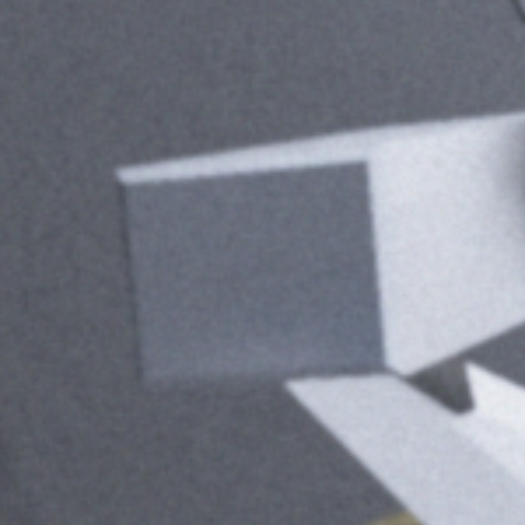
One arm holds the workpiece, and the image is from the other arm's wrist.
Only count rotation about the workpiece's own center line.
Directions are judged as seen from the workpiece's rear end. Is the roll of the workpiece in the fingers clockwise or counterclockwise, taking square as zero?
counterclockwise
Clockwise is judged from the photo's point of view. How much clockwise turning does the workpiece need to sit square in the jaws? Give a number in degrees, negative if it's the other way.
-18
